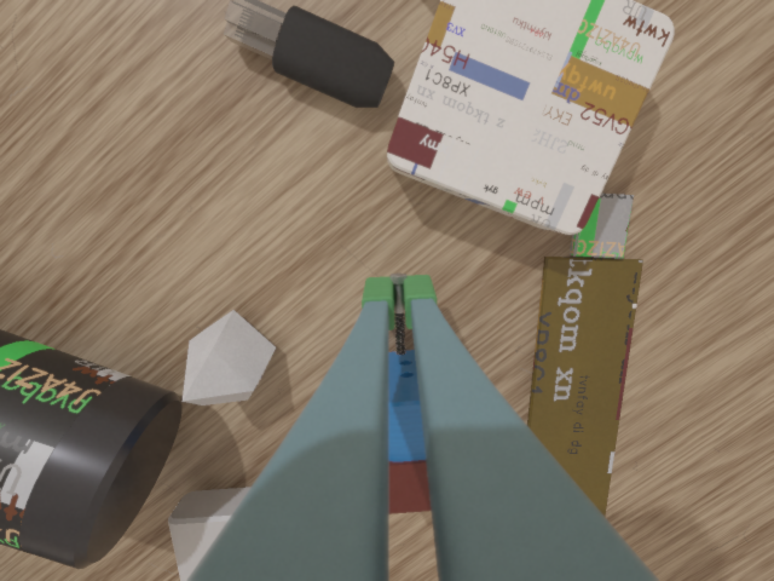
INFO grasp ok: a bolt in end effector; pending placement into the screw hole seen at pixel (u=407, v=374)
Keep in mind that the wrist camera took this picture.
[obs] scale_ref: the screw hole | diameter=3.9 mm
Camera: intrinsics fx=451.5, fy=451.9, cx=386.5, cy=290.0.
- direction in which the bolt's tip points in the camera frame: [0.04, 0.98, 0.20]
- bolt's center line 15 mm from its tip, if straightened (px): [396, 304]
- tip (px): [400, 353]
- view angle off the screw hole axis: 67.2°
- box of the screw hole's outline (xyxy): [400, 371, 413, 377]
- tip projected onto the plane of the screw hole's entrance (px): [402, 370]
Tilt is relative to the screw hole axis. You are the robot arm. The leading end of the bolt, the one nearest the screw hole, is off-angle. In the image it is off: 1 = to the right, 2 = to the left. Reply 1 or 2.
2
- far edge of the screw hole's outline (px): [406, 371]
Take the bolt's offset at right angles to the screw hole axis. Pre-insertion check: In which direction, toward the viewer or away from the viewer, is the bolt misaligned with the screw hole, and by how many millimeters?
Away from the viewer, 4 mm
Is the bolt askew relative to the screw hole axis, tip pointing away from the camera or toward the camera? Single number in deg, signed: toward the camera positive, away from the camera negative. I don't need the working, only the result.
0.7
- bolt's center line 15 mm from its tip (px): [399, 304]
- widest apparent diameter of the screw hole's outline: 13 px
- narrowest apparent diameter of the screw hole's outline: 5 px
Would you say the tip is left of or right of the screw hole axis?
left
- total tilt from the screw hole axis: 3.3°
